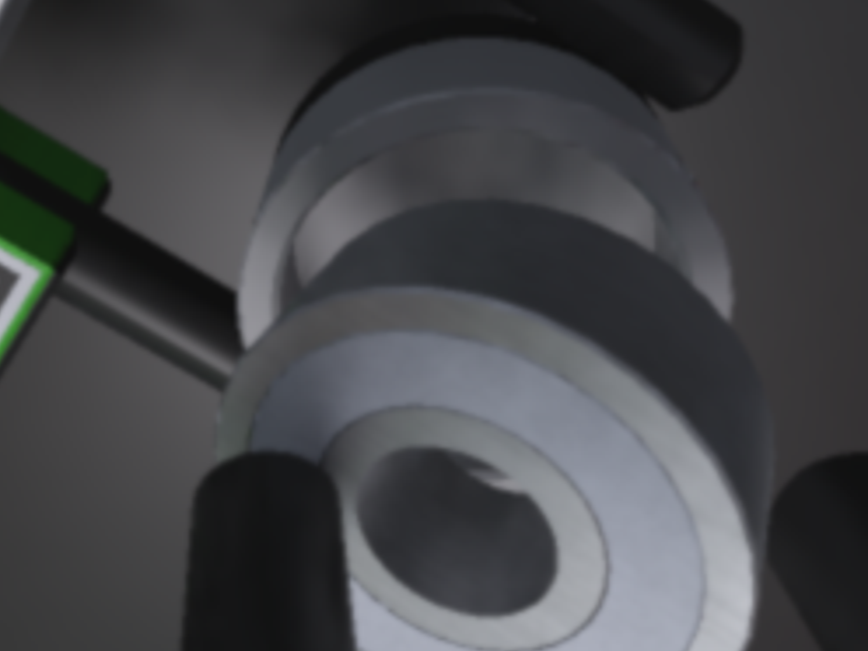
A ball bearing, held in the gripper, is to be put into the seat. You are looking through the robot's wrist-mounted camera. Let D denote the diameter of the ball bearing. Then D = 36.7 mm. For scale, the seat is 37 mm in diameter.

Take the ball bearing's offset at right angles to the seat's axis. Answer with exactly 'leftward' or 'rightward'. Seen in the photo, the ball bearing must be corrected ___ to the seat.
leftward
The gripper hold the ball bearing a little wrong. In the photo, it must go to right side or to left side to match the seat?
Left side
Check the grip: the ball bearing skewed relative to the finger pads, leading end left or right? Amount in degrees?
right, 28°
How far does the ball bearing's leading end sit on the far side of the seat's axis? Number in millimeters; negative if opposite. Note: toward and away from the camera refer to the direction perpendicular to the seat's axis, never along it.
-1.7
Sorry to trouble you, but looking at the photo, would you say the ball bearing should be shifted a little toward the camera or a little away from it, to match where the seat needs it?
away
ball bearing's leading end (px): (508, 417)
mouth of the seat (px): (475, 319)
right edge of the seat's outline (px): (686, 300)
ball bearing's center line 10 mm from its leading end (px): (469, 498)
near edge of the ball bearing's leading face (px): (489, 198)
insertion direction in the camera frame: [0.14, -0.45, 0.88]
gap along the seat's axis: 17.4 mm
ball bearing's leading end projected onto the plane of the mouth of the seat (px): (493, 301)
